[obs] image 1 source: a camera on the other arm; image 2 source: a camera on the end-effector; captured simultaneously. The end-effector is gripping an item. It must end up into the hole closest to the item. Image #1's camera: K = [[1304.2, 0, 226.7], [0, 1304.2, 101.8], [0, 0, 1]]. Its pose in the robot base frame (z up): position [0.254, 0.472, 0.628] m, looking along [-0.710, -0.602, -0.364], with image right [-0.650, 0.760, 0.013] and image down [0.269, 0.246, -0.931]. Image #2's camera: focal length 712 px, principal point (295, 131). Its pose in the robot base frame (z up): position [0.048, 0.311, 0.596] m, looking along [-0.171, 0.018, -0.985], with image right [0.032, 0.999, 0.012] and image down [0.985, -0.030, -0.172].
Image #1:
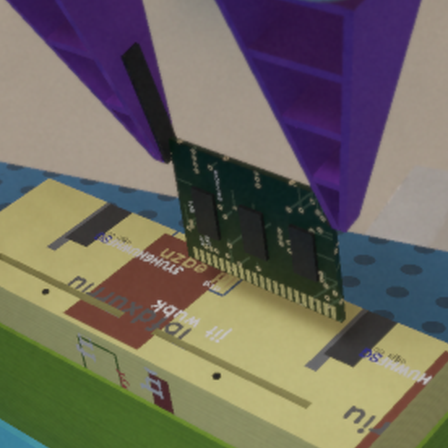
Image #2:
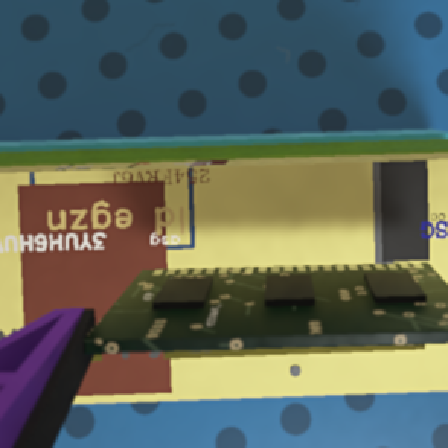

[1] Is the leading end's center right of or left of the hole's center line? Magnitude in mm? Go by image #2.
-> Left, 0.9 mm
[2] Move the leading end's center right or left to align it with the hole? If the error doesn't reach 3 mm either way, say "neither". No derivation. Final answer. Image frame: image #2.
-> neither
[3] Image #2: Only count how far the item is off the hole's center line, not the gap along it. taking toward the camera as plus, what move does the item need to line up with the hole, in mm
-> -16.2 mm
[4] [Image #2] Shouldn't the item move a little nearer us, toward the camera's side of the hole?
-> No
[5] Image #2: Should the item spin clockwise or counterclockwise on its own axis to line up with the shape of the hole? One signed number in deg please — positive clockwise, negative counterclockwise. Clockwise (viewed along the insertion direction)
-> 0
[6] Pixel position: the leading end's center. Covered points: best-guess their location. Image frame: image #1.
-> (264, 286)
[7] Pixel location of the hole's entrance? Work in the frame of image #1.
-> (228, 366)
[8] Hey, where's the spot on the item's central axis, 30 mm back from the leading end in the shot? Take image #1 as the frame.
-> (248, 177)
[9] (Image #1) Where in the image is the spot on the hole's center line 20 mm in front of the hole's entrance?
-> (216, 296)
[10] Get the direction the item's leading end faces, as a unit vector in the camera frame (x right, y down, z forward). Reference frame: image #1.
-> [0.12, 0.85, 0.51]
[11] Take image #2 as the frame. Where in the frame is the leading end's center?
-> (285, 270)
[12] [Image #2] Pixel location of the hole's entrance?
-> (294, 348)
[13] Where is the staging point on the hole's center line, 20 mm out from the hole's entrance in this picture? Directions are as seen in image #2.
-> (296, 395)
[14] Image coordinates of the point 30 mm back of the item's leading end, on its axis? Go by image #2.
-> (287, 332)
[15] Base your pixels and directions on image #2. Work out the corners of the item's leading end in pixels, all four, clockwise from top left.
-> (144, 269), (425, 262), (425, 272), (145, 279)
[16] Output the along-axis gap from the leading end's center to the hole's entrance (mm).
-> 10.9 mm
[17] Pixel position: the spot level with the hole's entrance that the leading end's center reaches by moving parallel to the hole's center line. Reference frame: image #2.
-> (285, 255)
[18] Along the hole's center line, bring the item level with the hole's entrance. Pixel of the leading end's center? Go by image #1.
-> (269, 323)
